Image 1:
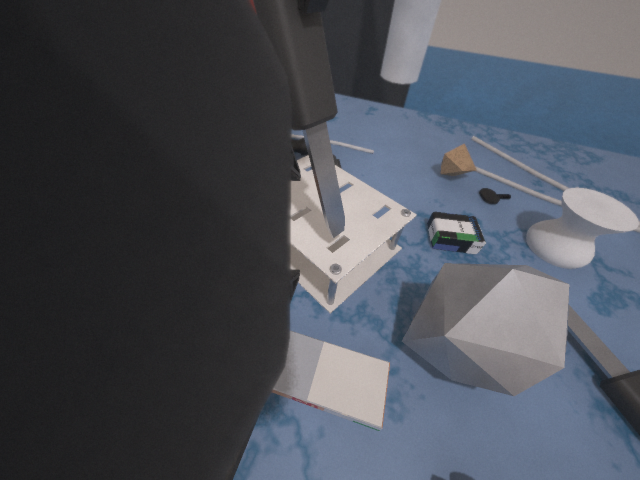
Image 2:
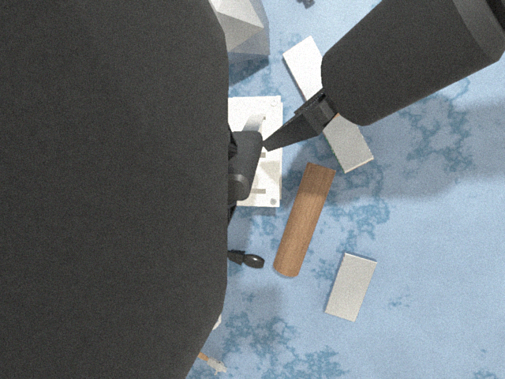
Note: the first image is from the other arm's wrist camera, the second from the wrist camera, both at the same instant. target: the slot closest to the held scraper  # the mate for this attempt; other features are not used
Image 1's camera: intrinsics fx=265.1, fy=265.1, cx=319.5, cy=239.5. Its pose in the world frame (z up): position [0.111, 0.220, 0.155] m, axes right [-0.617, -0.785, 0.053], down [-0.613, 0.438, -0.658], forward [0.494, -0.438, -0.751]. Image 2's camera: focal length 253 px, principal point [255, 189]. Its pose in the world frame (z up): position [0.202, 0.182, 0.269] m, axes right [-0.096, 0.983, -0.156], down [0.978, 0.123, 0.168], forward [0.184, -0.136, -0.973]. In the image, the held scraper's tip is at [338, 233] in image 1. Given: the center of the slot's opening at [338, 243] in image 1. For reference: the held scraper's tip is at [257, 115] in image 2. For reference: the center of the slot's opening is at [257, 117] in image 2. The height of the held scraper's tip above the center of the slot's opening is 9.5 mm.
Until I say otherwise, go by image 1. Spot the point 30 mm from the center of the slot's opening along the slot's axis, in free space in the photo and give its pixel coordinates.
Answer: [344, 204]
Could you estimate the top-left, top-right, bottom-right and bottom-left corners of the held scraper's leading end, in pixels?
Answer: [332, 237], [343, 229], [344, 230], [333, 238]
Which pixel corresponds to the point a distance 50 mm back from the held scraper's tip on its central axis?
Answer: [318, 143]
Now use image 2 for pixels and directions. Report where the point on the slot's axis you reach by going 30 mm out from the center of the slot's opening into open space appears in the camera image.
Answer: [251, 112]
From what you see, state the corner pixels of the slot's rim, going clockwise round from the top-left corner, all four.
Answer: [249, 114], [265, 113], [265, 119], [249, 120]
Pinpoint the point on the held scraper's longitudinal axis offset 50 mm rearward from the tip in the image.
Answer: [248, 135]
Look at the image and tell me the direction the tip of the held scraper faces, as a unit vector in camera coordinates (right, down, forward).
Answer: [0.13, -0.53, 0.84]
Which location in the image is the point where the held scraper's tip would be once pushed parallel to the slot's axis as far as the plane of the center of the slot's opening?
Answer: [259, 116]
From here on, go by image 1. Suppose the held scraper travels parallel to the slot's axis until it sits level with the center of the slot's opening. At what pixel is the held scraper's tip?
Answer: [336, 244]
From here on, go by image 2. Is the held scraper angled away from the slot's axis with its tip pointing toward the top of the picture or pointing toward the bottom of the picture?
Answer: up
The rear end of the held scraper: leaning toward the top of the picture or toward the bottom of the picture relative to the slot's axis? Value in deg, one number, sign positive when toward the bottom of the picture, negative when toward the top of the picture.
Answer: 22.1
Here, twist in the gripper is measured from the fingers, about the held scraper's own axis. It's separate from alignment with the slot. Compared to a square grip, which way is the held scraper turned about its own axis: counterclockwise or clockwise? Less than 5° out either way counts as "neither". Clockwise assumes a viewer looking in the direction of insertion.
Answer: neither
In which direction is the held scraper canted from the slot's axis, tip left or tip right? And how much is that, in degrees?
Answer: left, 0.8°
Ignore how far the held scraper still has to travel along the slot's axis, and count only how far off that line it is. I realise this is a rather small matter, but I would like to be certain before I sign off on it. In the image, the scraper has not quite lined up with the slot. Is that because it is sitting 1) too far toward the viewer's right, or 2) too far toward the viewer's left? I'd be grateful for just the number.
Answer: 1
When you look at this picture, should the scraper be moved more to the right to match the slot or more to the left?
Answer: left
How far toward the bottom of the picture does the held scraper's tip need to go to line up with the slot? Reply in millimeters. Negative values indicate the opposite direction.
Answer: 0
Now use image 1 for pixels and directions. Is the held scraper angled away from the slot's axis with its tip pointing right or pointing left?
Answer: right
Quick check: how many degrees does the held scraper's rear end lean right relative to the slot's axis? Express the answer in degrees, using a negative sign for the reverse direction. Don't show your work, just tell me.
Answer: -18.0
